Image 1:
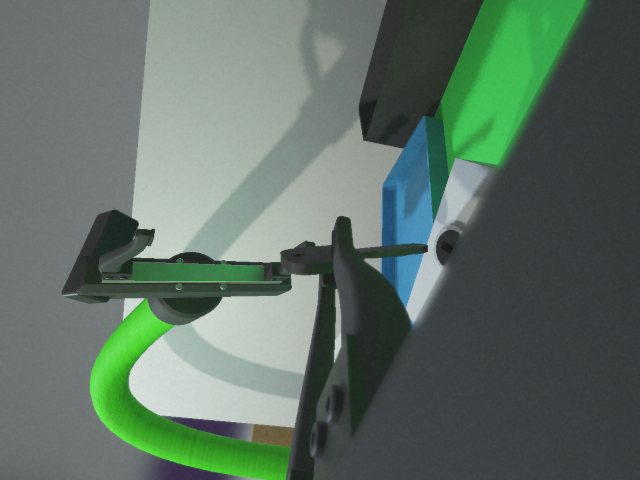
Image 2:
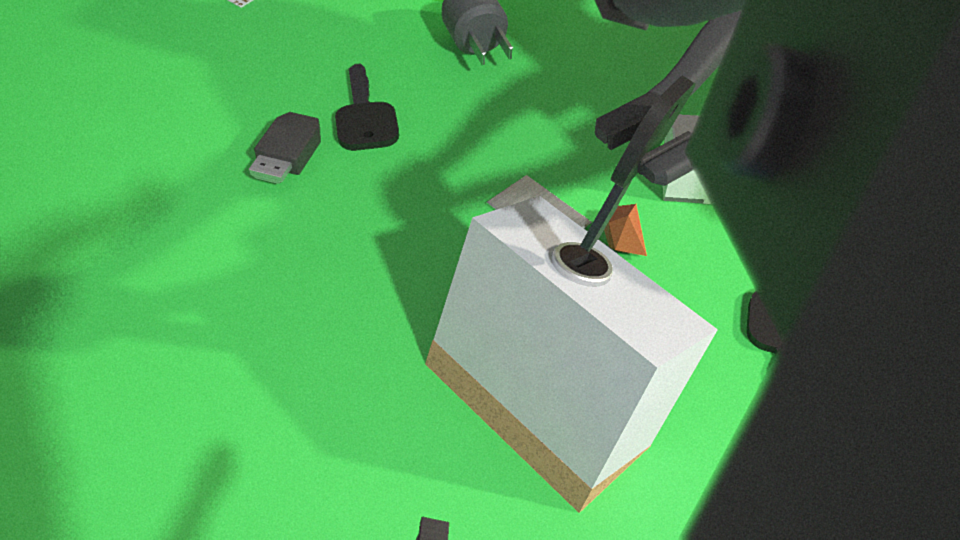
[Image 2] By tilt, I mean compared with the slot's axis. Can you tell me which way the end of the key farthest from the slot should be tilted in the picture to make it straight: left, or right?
Left
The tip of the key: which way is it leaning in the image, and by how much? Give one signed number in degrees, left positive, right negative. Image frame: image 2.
5°
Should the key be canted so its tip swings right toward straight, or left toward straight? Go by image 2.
Right
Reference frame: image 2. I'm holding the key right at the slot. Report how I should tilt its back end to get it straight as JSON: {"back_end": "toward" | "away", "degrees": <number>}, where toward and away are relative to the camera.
{"back_end": "away", "degrees": 9}
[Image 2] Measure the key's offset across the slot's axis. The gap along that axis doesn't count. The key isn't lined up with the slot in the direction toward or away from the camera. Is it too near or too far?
Too near
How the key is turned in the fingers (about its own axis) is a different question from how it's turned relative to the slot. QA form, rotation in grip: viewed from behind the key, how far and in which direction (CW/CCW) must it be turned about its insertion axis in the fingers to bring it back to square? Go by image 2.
25° CW
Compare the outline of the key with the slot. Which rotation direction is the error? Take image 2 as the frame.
Counterclockwise
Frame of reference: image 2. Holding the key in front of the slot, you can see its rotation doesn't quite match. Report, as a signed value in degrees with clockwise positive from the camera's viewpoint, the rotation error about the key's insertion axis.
-15 degrees
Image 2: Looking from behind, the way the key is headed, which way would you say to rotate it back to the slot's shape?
Clockwise.
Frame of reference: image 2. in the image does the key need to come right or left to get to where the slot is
right
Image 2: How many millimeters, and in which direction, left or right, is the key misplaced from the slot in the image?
0.7 mm, left
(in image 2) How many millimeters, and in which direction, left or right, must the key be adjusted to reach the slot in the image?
0.7 mm, right
